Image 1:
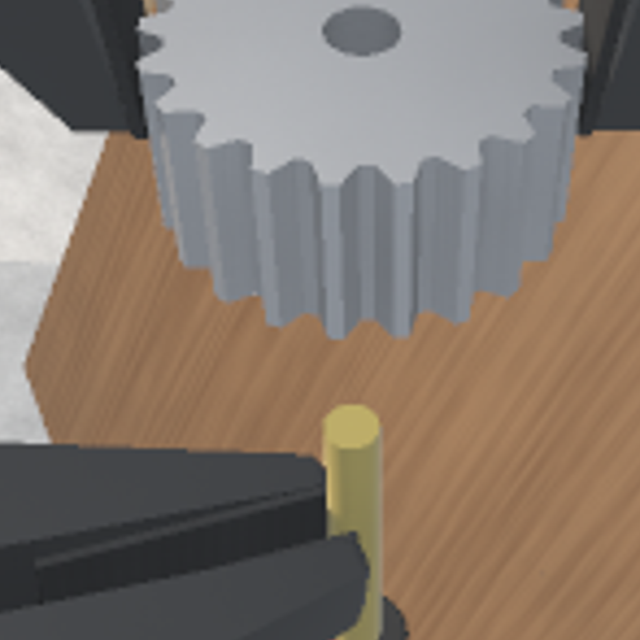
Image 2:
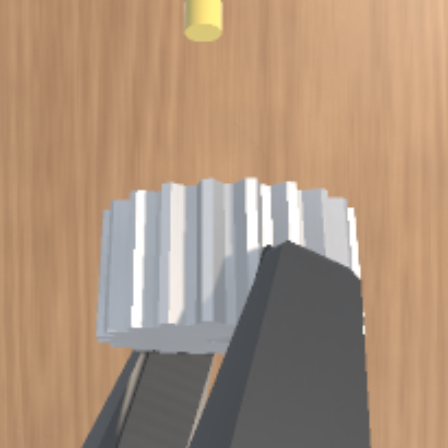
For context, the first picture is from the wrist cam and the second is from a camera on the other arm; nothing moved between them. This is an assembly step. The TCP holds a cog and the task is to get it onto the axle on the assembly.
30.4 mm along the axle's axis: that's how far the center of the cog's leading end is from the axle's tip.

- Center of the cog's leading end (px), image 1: (364, 187)
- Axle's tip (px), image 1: (351, 426)
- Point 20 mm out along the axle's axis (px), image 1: (348, 300)
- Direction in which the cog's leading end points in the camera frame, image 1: [-0.01, 0.62, 0.78]
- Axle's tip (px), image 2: (203, 32)
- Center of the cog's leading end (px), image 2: (228, 218)
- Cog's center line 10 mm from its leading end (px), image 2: (229, 285)
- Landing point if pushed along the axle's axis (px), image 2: (225, 42)
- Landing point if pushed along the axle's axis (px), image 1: (366, 392)

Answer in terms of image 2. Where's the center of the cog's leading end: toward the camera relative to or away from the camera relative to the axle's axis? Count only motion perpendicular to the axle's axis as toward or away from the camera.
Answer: Away

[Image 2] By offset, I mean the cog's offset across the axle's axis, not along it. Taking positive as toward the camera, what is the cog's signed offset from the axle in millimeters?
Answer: -3 mm

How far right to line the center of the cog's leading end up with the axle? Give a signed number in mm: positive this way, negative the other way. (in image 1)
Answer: -2
